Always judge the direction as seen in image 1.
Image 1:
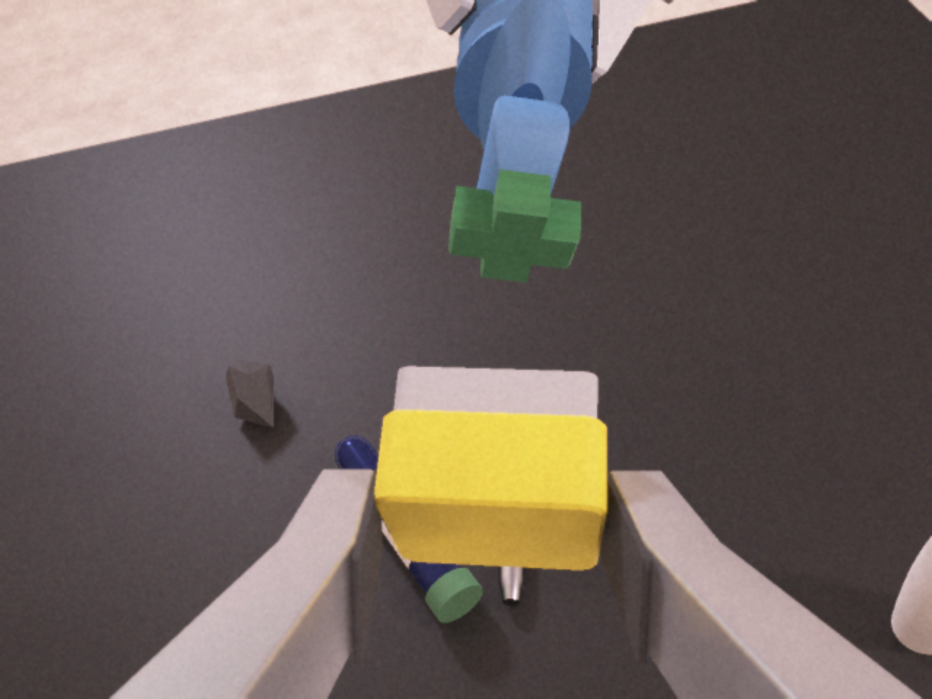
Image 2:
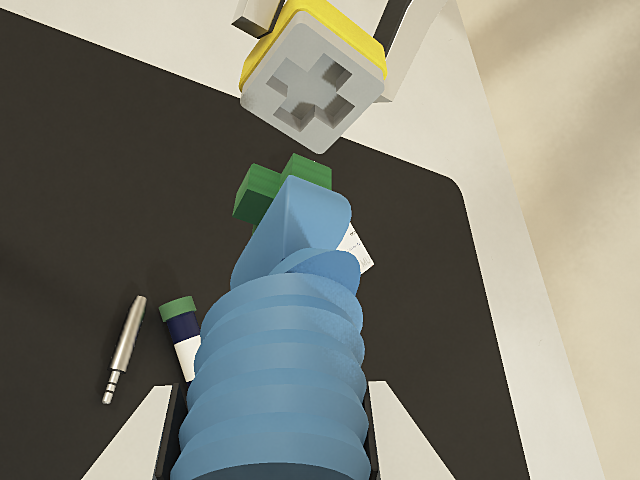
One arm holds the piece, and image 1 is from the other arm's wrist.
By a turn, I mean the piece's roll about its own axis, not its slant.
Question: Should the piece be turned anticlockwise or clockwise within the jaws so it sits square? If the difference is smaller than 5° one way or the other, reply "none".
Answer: clockwise

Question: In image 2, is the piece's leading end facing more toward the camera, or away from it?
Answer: away
